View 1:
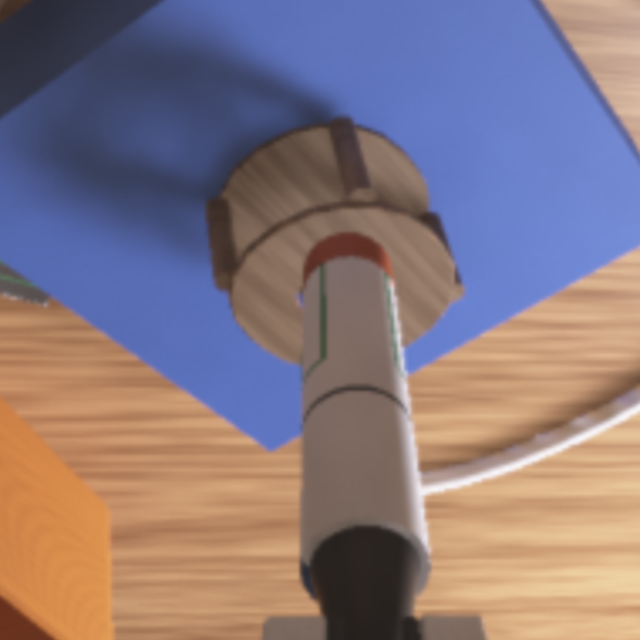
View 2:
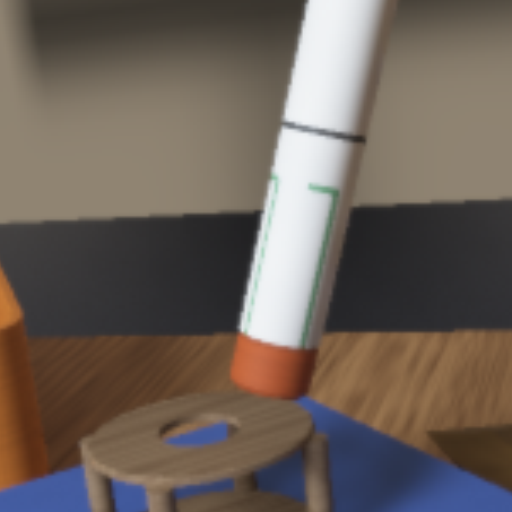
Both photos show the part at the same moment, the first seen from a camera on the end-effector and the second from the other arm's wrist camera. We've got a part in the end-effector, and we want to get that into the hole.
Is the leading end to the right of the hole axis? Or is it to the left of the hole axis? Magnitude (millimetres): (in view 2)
Right, 13.7 mm

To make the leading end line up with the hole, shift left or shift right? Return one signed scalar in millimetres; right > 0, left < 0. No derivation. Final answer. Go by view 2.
-13.7

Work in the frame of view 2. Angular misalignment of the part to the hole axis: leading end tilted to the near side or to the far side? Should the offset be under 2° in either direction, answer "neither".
Near side

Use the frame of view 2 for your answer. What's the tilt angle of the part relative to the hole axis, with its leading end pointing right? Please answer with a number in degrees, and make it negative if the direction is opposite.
-18

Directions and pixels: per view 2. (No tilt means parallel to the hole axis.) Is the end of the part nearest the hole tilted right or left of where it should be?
left

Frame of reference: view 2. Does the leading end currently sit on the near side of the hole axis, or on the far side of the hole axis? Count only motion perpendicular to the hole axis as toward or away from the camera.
Near side

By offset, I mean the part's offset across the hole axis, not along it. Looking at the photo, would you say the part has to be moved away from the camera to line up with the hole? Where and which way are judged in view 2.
Yes
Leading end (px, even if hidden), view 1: (347, 268)
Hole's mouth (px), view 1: (340, 294)
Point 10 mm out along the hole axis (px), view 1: (349, 334)
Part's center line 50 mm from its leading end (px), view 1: (357, 443)
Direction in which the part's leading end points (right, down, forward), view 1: [-0.02, -0.45, 0.89]
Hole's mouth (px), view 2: (199, 429)
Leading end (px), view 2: (268, 388)
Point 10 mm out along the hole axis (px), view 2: (193, 380)
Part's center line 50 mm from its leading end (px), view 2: (327, 119)
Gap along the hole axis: 7.1 mm
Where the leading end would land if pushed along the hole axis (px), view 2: (272, 424)
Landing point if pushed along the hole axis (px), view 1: (340, 240)
